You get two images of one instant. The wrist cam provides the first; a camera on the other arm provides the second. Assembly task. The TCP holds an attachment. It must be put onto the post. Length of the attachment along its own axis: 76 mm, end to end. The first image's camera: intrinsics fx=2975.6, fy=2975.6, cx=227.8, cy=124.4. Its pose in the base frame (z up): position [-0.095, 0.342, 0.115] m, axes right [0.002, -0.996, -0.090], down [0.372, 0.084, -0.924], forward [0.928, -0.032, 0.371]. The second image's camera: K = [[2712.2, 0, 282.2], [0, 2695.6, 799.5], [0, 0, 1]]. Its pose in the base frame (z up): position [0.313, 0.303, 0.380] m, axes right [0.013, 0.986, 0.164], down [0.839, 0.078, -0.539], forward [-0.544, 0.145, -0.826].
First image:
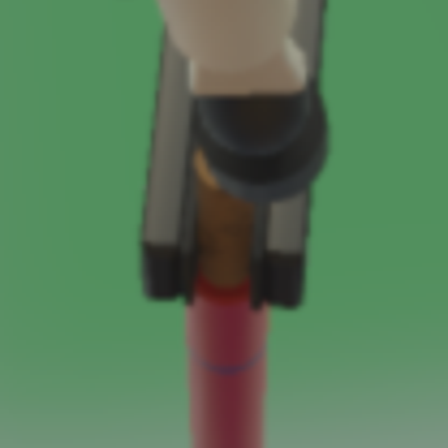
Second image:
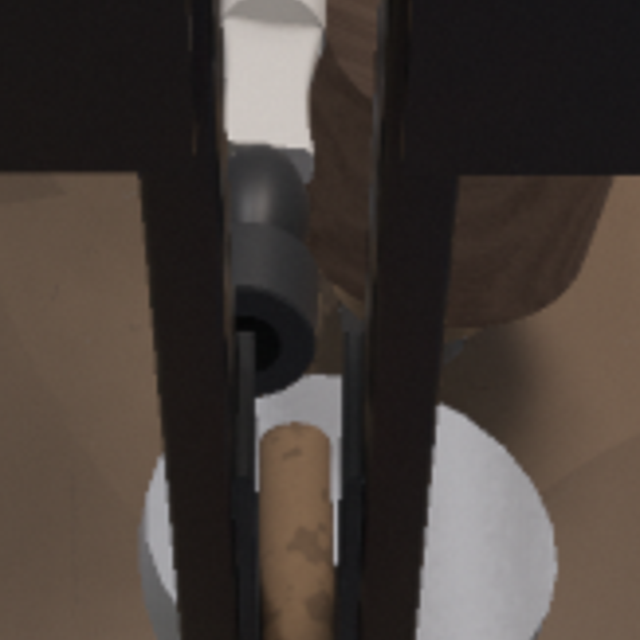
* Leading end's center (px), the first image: (265, 141)
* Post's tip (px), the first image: (225, 160)
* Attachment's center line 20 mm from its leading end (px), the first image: (251, 89)
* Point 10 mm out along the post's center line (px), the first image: (225, 122)
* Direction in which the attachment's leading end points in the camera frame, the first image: [0.07, 0.22, 0.97]
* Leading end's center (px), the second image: (244, 345)
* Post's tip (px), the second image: (294, 446)
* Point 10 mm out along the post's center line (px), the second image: (292, 352)
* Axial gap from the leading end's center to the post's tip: 13.7 mm
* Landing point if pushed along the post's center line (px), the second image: (245, 471)
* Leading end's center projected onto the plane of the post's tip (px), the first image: (264, 193)

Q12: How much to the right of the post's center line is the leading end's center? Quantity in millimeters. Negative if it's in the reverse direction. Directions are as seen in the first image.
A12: 3.8

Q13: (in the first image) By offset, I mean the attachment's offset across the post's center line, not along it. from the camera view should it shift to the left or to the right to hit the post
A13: to the left

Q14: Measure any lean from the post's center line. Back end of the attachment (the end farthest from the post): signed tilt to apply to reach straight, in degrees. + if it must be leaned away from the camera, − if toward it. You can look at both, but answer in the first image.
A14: 9°

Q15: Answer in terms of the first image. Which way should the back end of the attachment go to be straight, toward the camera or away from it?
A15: Away from the camera, by 9°.

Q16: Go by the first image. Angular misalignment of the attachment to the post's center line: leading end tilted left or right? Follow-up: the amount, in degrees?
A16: 4° right

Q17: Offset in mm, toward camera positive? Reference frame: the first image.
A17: 3.3 mm

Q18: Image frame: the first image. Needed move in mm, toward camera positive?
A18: -3.3 mm
